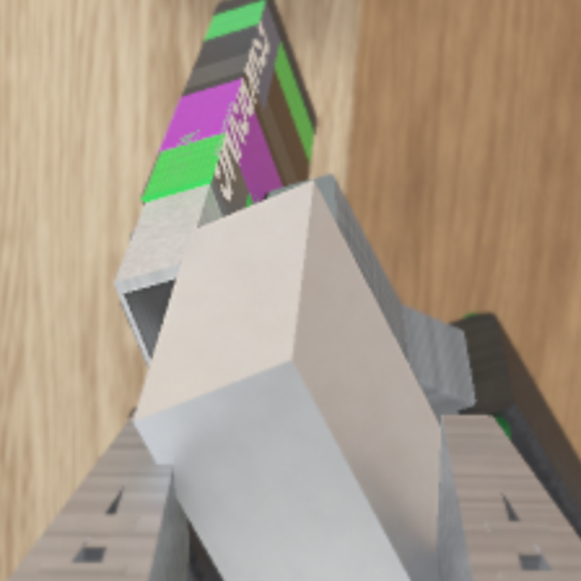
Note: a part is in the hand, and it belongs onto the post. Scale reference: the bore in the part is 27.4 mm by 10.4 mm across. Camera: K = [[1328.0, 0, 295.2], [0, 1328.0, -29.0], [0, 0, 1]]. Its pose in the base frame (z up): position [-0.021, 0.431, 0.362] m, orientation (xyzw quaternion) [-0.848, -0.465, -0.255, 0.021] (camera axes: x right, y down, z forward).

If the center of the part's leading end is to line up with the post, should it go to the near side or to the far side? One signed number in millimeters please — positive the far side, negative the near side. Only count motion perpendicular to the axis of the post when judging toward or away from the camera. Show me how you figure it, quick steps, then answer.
Leading end at x=319, y=331, post at x=190, y=371
Gap along the axis ≈ 11.1 mm
Pushed straight on, it lands at x=324, y=276
Its miss has a component of 117.9 px to the near side
Scale that way ≈ 8.13 px/mm
Offset = 117.9 / 8.13 = 14.5 mm
So: 14.5

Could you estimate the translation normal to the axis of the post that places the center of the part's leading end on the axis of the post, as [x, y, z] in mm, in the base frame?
[4.6, -16.8, -8.0]

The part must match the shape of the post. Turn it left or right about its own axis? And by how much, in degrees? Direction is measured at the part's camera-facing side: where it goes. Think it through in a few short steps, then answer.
Across its leading end, its midline runs from x=259, y=354 to x=380, y=307
Matched to the post, that would run from x=256, y=348 to x=383, y=314
So it's rolled about 7° left
So: right, 7°

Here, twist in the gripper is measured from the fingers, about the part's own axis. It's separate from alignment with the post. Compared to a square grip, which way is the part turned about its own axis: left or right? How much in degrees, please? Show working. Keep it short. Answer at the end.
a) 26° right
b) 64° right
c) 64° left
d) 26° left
Across its leading end, its midline runs from x=259, y=354 to x=380, y=307
Square in the fingers, that would run from x=252, y=328 to x=386, y=333
So it's rolled about 26° left
So: d

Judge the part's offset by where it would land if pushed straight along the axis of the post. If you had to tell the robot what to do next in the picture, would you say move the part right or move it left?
I'd say move it left.

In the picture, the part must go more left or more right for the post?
More left

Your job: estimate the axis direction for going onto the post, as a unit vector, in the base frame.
[0.21, 0.47, -0.86]

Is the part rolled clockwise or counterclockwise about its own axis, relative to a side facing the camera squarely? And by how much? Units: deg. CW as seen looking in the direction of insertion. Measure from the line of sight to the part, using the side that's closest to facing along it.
counterclockwise, 30°

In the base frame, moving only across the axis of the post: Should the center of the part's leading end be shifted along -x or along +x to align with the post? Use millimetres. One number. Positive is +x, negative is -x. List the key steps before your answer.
Move right ≈ -12.5 mm, along [0.56, 0.66, 0.50]
Move to the far side ≈ 14.5 mm, along [0.80, -0.59, -0.13]
x: -12.5 × 0.56 + 14.5 × 0.8 = 4.6 mm
So: 4.6

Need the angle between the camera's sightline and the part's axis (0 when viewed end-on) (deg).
31°

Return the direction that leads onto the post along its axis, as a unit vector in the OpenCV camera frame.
[0.07, -0.27, 0.96]

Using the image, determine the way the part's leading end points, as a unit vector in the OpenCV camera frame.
[0.07, -0.27, 0.96]

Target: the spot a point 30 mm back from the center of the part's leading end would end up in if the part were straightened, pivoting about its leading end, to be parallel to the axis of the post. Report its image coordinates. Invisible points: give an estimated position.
x=300, y=537
